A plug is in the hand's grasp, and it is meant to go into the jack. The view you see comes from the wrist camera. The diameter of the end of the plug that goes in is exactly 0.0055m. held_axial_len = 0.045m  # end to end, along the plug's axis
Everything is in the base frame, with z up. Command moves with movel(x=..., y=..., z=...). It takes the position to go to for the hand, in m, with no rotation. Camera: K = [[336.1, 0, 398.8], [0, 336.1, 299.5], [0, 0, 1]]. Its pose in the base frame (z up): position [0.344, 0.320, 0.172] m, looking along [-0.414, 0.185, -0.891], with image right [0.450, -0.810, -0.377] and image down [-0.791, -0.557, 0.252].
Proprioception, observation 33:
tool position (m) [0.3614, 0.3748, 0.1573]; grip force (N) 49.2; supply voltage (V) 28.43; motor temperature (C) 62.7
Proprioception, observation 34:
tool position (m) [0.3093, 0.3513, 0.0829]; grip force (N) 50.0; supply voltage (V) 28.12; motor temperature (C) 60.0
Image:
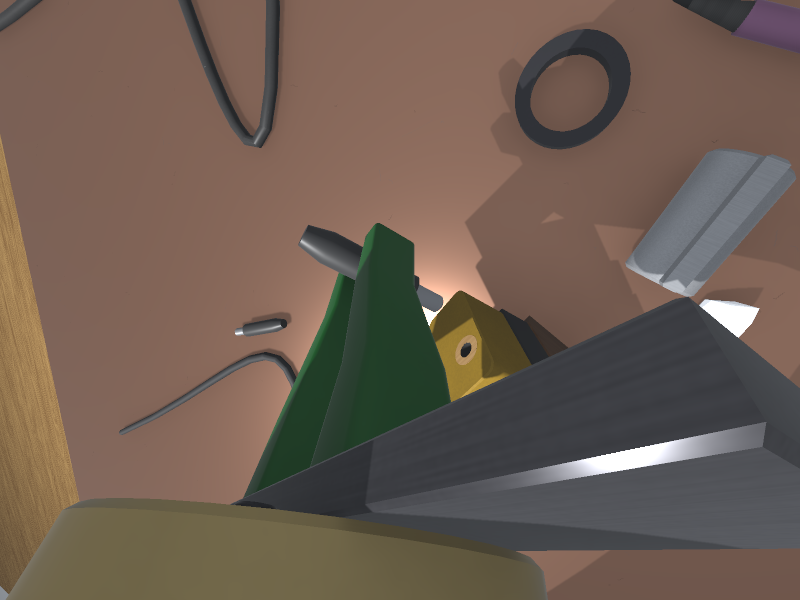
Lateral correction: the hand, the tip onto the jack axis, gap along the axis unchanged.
movel(x=0.2976, y=0.3541, z=0.0809)
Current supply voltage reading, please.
28.12 V
